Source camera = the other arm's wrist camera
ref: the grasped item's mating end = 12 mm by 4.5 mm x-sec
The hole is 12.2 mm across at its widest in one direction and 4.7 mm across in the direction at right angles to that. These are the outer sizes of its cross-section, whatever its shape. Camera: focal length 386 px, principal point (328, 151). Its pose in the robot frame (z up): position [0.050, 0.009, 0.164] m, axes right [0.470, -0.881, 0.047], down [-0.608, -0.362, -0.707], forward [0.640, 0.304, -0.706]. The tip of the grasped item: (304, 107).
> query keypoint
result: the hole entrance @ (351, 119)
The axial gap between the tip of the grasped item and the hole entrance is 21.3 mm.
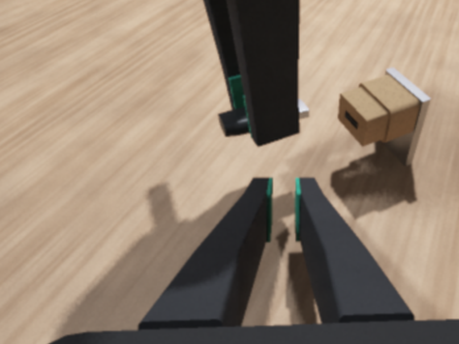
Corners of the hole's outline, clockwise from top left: (345, 109), (358, 123), (357, 130), (344, 116)
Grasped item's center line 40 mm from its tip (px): (224, 124)
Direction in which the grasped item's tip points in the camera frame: [0.91, -0.23, 0.35]
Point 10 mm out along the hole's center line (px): (334, 125)
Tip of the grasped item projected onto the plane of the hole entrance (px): (341, 96)
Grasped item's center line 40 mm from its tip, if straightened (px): (227, 132)
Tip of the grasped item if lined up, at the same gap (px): (315, 132)
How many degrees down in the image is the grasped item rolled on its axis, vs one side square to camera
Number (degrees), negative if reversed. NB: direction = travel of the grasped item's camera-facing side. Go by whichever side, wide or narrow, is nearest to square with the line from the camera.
31.4
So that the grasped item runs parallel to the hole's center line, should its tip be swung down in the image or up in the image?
Up
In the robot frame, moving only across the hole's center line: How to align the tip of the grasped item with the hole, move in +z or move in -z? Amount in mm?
-z, 7.6 mm
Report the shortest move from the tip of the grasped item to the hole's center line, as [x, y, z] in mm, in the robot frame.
[-5.8, -9.3, -7.6]
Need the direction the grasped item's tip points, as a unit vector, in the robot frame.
[0.79, -0.61, -0.04]
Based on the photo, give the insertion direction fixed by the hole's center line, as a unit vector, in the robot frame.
[0.85, -0.53, 0.00]
